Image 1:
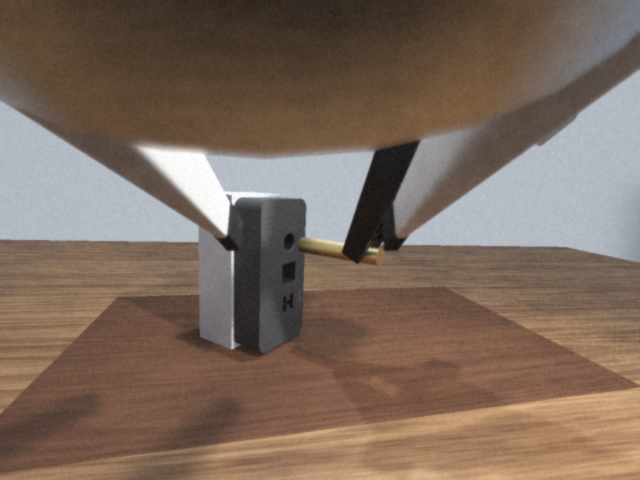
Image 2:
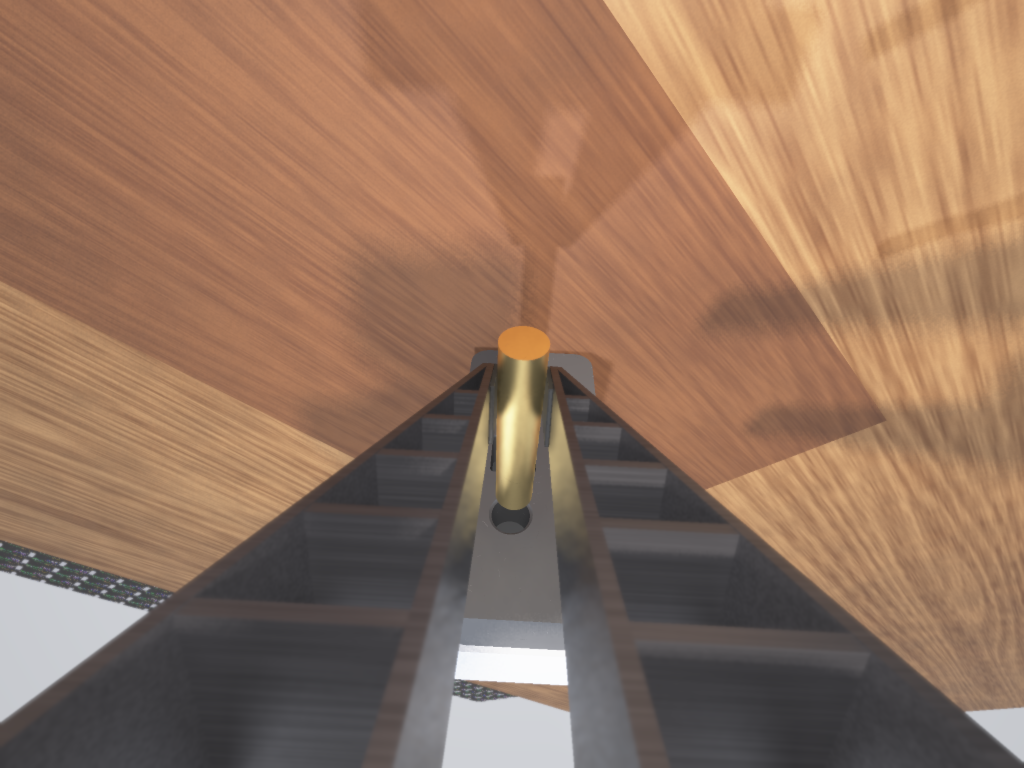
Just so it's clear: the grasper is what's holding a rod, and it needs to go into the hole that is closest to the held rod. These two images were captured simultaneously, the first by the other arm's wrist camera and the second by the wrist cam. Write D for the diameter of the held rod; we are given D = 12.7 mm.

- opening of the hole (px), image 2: (510, 513)
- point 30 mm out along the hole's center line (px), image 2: (513, 467)
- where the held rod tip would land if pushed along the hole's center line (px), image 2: (512, 513)
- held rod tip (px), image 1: (302, 244)
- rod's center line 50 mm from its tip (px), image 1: (355, 253)
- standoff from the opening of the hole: 14 mm
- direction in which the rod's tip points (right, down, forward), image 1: [-0.84, -0.12, 0.53]
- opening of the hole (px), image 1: (289, 242)
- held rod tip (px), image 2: (513, 493)
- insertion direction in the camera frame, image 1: [-0.84, -0.12, 0.53]
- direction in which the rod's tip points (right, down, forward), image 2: [-0.03, 0.70, 0.72]
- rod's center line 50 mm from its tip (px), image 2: (520, 396)
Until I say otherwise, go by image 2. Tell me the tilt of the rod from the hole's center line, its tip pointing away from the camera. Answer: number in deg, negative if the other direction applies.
0
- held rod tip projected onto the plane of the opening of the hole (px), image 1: (289, 242)
